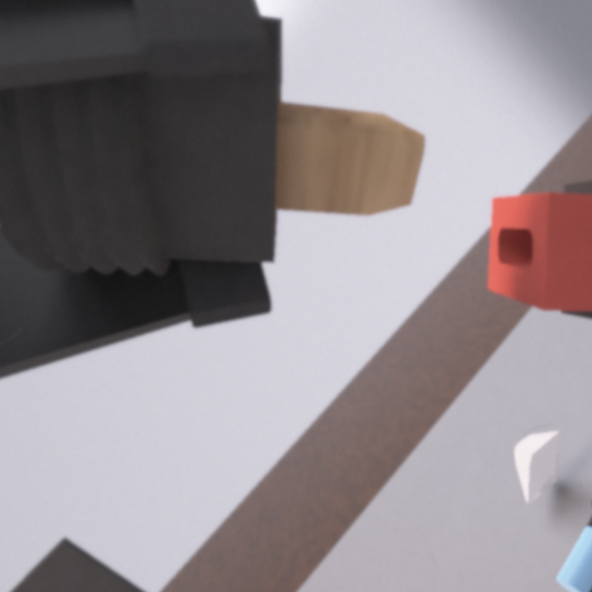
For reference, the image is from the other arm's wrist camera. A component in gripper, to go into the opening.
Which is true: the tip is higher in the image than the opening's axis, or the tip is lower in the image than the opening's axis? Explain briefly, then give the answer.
Tip at [417, 171], opening at [513, 247]
Gap along the axis ≈ 21.1 mm
Pushed straight in, it lands at [528, 178]
Its miss has a component of 68.9 px up in the image
Scale that way ≈ 5.06 px/mm
Offset = 68.9 / 5.06 = 13.6 mm
Final answer: Higher
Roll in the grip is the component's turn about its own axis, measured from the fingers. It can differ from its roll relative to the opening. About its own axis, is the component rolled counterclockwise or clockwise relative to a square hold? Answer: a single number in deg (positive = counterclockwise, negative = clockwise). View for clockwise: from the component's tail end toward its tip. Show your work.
Across its tip, its midline runs from [416, 162] to [417, 180]
Square in the fingers, that would run from [416, 162] to [417, 180]
So it's rolled about 0°
Final answer: 0
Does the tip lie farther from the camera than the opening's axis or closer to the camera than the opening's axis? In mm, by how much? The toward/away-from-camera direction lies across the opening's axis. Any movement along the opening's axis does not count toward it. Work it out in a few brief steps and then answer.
Tip at [417, 171], opening at [513, 247]
Gap along the axis ≈ 21.1 mm
Pushed straight in, it lands at [528, 178]
Its miss has a component of 11.4 px closer to the camera
Scale that way ≈ 1.42 px/mm
Offset = 11.4 / 1.42 = 8.0 mm
Final answer: Closer, 8.0 mm
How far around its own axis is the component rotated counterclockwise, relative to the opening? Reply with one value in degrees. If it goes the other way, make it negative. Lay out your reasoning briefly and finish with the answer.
Across its tip, its midline runs from [416, 162] to [417, 180]
Matched to the opening, that would run from [417, 159] to [416, 182]
So it's rolled about 37° counterclockwise
Final answer: +37
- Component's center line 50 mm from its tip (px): [96, 142]
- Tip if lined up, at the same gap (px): [407, 243]
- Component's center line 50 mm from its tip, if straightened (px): [95, 149]
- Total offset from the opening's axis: 15.8 mm
